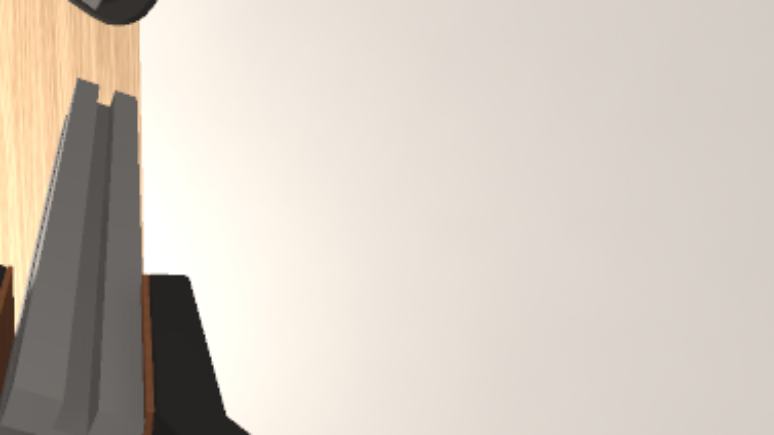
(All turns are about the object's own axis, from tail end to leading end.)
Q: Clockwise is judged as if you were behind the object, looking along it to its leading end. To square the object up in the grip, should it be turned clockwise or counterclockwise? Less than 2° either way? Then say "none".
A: counterclockwise
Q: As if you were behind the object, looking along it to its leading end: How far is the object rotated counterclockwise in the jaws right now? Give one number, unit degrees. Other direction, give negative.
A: -15
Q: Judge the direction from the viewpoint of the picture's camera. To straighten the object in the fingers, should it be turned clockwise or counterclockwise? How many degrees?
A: counterclockwise, 15°
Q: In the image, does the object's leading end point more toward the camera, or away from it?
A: away
